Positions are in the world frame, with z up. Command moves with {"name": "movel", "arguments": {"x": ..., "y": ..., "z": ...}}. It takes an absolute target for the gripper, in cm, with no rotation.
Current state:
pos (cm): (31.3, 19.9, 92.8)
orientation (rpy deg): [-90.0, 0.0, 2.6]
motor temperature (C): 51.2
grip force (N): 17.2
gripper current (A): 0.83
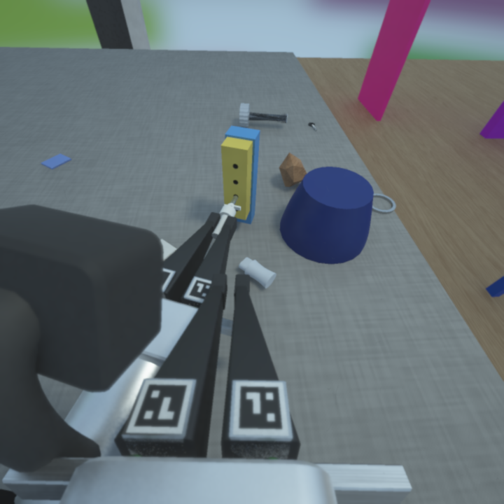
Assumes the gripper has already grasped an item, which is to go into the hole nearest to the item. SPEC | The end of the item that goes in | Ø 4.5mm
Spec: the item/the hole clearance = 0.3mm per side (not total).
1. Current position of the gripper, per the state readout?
(31.3, 19.9, 92.8)

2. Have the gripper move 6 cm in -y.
{"name": "movel", "arguments": {"x": 31.3, "y": 13.9, "z": 92.8}}
